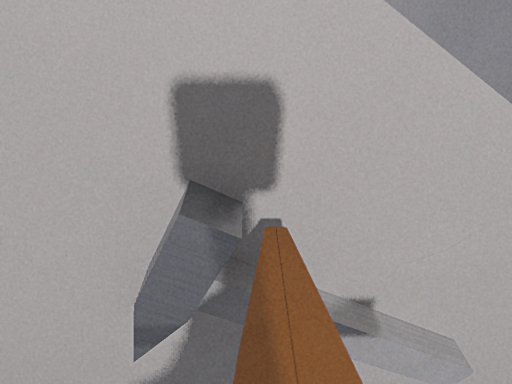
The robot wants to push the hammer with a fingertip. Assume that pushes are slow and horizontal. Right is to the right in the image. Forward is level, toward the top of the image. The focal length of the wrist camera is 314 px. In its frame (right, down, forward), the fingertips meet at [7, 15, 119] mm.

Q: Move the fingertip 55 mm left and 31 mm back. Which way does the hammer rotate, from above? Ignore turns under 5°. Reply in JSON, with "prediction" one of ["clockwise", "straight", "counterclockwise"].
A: {"prediction": "counterclockwise"}

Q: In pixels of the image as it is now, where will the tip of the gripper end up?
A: [145, 289]

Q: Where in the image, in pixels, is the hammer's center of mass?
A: [199, 277]

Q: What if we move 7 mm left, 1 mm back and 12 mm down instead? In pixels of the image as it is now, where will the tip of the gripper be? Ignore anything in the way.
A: [255, 216]

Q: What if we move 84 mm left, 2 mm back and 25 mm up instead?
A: [11, 291]
